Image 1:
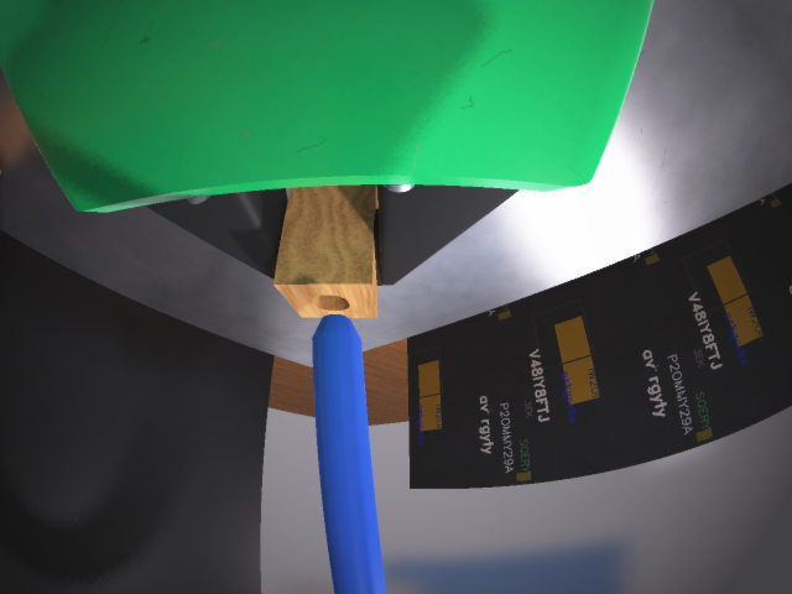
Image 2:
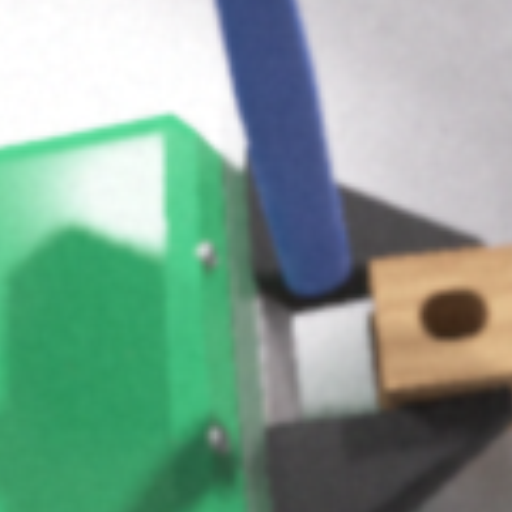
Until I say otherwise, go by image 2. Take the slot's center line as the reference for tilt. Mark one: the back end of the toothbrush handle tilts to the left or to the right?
left
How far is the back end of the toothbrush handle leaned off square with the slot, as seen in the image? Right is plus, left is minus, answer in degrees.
-2°
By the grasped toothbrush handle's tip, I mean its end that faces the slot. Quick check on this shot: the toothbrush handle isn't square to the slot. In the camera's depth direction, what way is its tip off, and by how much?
Toward the camera, 5°
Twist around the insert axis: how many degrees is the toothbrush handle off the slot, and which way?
18°, counterclockwise
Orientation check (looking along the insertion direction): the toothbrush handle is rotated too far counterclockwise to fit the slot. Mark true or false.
True
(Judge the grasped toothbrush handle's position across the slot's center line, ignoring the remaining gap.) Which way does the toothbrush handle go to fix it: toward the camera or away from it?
Toward the camera, 3 mm.
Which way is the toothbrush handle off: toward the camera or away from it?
Away from the camera, 3 mm.
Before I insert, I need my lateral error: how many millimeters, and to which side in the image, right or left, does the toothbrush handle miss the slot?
22 mm, left
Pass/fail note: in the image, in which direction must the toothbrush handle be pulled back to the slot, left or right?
Right
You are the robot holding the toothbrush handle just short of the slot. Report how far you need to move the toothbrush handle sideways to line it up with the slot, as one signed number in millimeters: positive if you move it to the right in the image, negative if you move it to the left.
+22 mm
